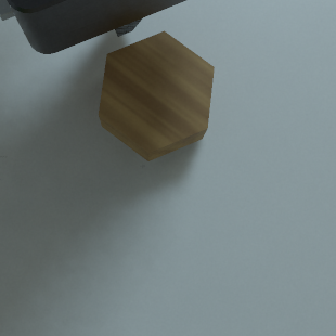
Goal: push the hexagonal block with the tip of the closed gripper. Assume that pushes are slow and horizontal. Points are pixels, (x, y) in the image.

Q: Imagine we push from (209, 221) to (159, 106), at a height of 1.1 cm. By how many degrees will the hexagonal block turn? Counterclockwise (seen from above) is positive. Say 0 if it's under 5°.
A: 0
